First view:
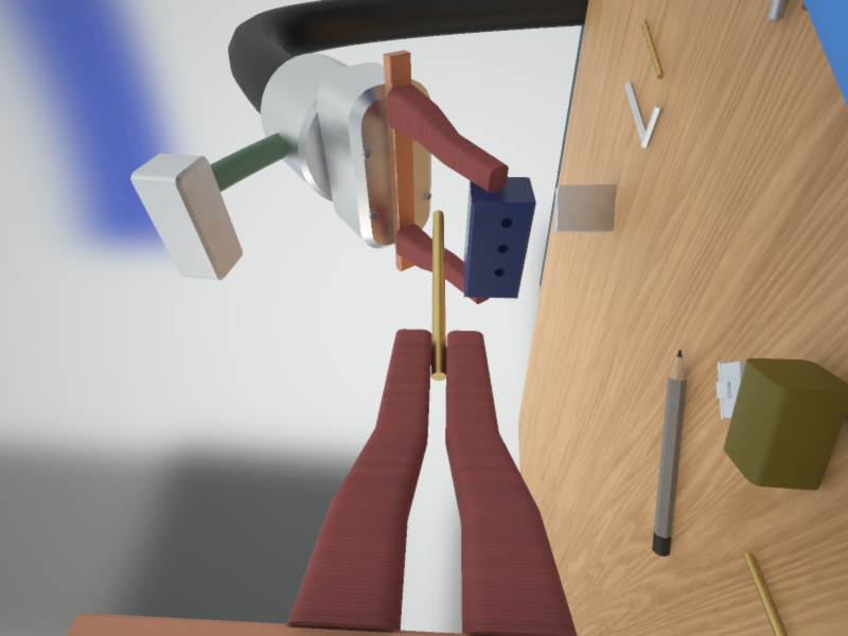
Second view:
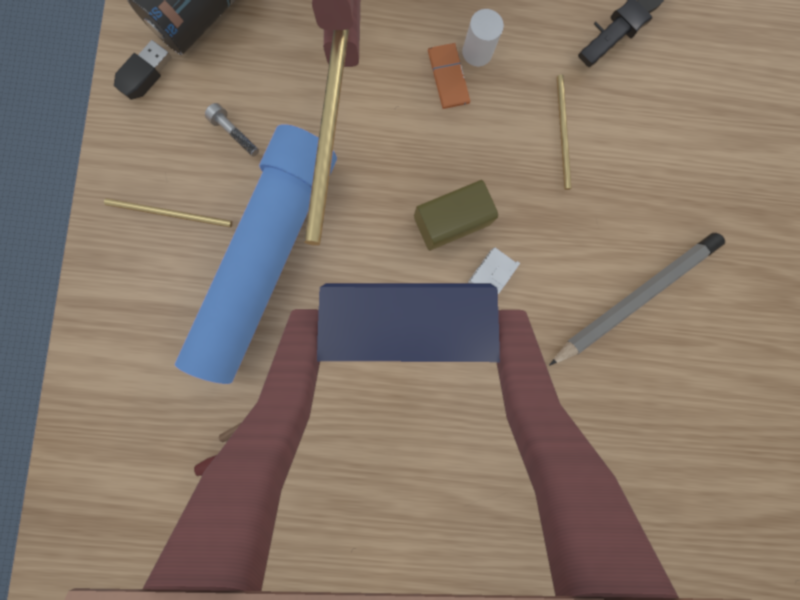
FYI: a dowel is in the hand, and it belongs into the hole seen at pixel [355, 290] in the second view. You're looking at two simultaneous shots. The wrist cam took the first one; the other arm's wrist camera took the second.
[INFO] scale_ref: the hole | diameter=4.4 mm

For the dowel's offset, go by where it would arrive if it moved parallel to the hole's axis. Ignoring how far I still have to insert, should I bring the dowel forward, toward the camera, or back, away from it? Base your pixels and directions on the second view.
I should bring it back.
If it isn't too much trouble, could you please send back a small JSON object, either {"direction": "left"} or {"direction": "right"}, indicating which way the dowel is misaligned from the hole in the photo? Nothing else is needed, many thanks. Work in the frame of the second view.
{"direction": "left"}
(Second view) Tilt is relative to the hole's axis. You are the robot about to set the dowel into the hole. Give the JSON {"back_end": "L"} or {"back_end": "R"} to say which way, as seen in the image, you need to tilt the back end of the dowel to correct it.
{"back_end": "L"}
